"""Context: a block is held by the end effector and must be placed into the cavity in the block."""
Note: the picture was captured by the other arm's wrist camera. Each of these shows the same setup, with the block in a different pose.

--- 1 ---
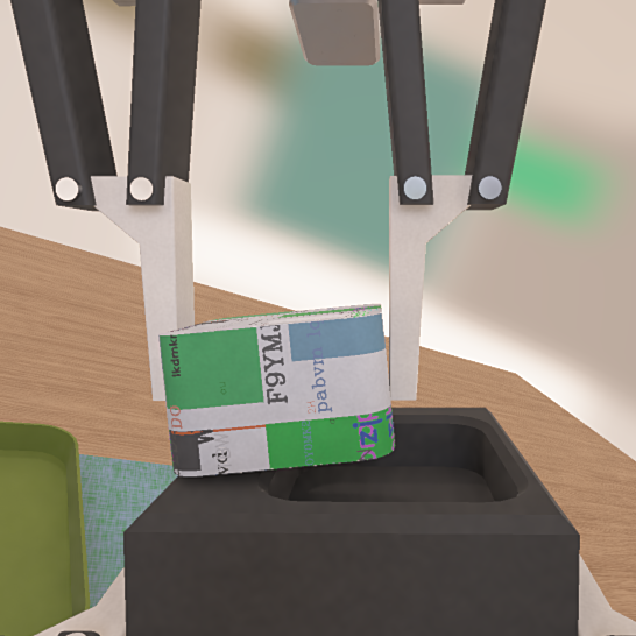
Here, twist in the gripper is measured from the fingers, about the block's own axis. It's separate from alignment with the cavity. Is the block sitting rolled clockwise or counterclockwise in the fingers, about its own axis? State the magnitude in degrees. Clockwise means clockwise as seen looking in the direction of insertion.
0 degrees
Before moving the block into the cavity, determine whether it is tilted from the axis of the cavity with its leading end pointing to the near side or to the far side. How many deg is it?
Near side, 2 degrees
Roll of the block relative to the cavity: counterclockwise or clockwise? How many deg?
Counterclockwise, 1 degree
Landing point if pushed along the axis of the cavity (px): (297, 446)
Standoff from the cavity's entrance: 3.1 mm

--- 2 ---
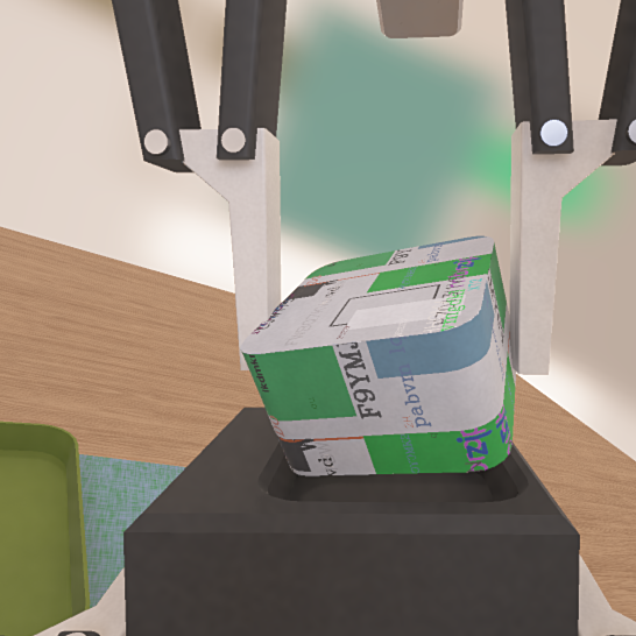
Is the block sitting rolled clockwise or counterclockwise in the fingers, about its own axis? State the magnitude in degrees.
Clockwise, 11 degrees
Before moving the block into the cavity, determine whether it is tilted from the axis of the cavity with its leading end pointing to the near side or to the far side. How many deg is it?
Far side, 19 degrees
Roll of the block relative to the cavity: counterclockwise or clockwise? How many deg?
Clockwise, 18 degrees
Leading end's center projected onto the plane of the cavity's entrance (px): (410, 457)
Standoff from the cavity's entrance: 12.5 mm

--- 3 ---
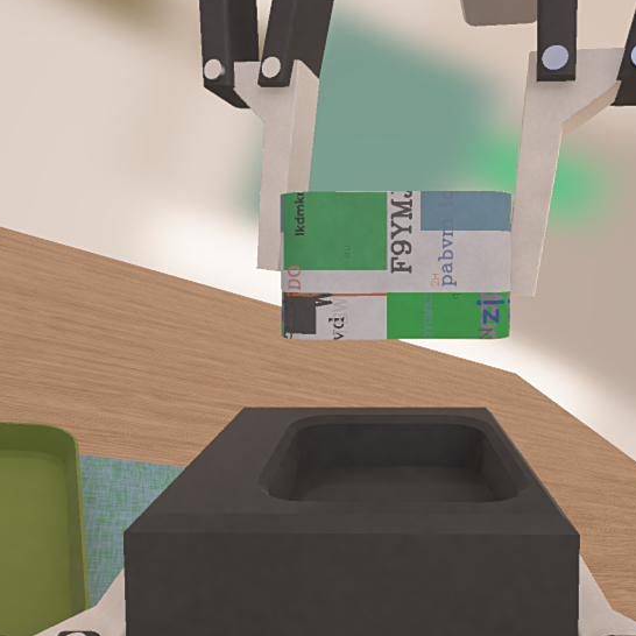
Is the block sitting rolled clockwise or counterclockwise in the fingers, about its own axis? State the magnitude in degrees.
Counterclockwise, 17 degrees
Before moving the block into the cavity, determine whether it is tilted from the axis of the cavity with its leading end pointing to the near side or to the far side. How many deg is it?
0 degrees
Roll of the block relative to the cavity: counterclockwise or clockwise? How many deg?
0 degrees
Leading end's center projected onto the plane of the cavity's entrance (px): (393, 448)
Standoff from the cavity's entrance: 27.9 mm

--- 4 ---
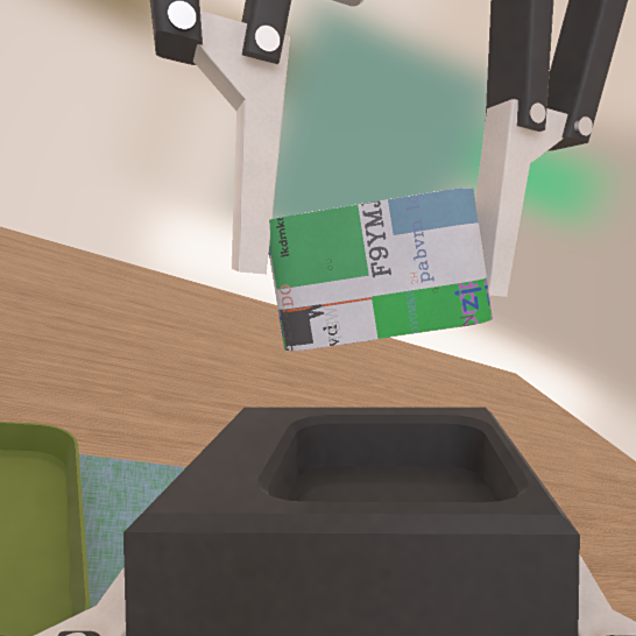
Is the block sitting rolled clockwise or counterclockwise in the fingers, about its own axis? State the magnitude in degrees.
Clockwise, 27 degrees
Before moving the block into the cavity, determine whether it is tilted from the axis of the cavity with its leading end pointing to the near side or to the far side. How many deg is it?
0 degrees
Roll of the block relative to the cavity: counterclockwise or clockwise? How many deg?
Clockwise, 2 degrees
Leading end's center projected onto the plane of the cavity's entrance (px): (389, 436)
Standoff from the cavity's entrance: 27.1 mm

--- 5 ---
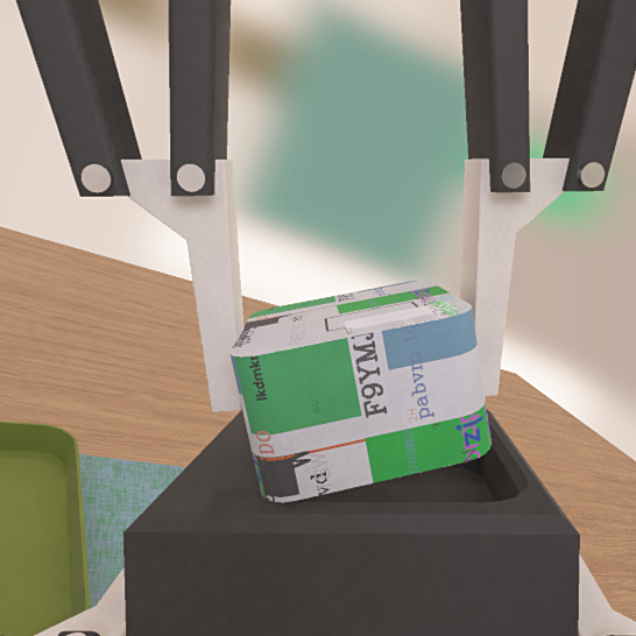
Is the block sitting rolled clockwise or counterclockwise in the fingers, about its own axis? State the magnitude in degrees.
Counterclockwise, 1 degree
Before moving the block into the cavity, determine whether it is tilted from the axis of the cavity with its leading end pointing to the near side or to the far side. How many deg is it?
Far side, 7 degrees
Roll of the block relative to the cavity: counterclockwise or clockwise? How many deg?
Counterclockwise, 8 degrees
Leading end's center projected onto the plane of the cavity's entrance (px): (368, 455)
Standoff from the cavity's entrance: 5.7 mm

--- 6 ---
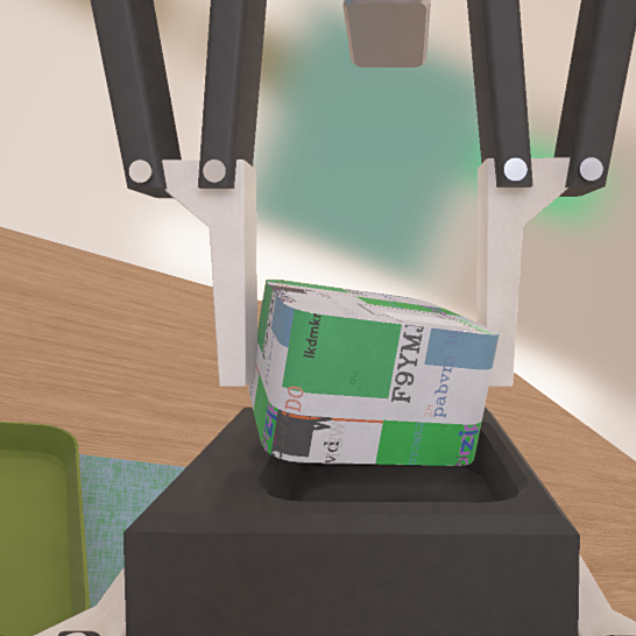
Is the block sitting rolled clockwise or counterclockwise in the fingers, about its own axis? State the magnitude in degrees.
Counterclockwise, 19 degrees
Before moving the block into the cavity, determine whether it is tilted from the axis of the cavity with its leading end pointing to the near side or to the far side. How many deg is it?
Far side, 3 degrees
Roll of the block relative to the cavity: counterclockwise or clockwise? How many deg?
Counterclockwise, 19 degrees
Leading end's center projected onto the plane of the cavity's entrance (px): (352, 447)
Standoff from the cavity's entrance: 6.6 mm

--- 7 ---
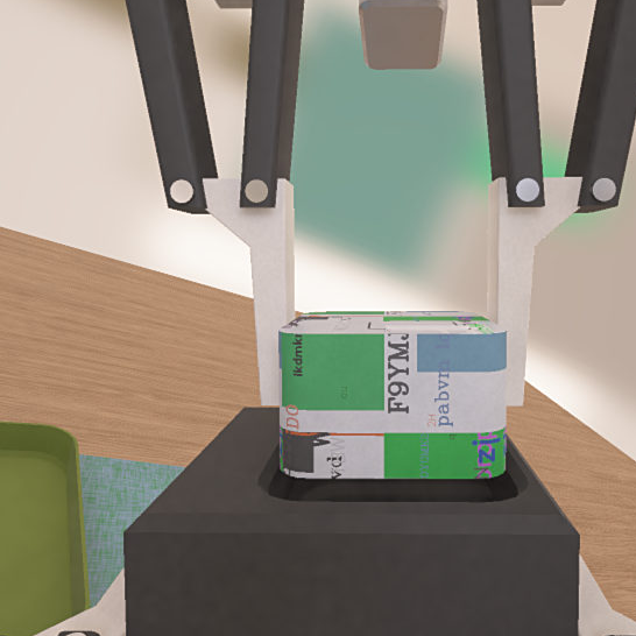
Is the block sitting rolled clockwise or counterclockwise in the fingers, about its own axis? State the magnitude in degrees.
0 degrees
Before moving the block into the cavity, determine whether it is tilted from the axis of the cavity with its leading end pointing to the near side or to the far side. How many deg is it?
0 degrees
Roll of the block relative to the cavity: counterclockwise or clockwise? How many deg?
0 degrees
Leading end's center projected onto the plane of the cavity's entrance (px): (391, 448)
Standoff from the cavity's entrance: 2.4 mm

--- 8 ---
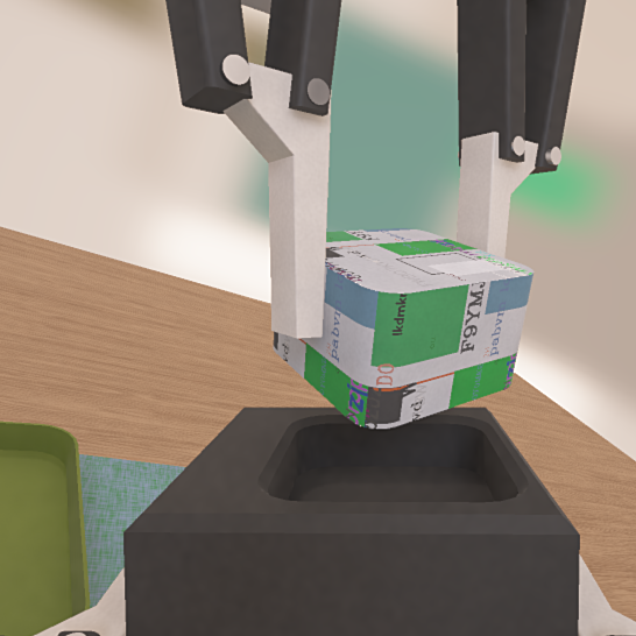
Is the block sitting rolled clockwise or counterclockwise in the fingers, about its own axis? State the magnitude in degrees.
Counterclockwise, 1 degree
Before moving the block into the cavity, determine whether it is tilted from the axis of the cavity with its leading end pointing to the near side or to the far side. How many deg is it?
Far side, 15 degrees
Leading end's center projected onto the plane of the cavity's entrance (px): (389, 439)
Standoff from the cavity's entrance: 18.3 mm
